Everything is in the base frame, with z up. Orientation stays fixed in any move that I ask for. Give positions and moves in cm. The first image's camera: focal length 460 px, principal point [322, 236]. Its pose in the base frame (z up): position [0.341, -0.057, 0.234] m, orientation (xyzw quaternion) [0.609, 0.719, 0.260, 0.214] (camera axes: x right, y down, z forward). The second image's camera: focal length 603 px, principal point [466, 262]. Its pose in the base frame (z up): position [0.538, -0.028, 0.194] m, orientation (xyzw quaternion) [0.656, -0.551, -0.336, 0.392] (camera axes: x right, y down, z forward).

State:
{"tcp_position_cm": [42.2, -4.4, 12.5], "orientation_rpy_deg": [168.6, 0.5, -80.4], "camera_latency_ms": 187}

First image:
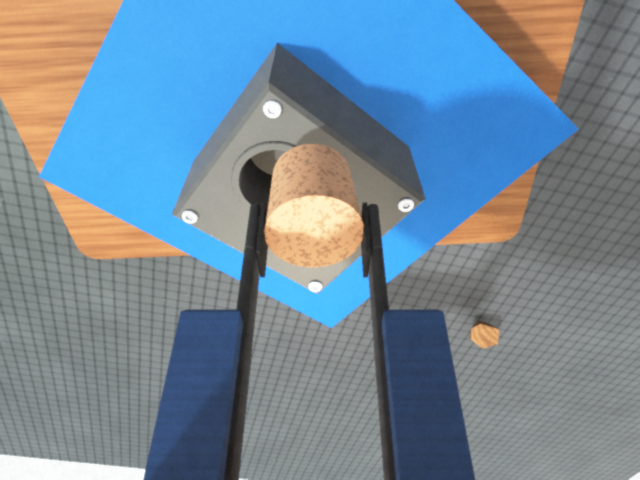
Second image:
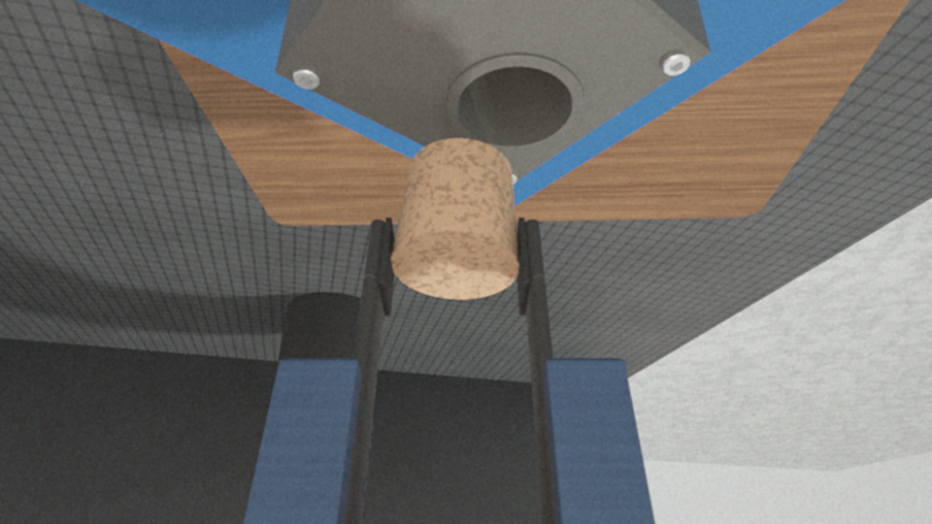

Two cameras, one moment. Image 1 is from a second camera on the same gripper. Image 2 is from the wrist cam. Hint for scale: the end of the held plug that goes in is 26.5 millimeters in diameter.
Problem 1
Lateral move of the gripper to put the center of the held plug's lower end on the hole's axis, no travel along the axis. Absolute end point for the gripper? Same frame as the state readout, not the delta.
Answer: [43.4, -5.5, 12.5]

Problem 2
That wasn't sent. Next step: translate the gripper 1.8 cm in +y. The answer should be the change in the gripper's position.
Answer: [0.0, 1.8, 0.0]
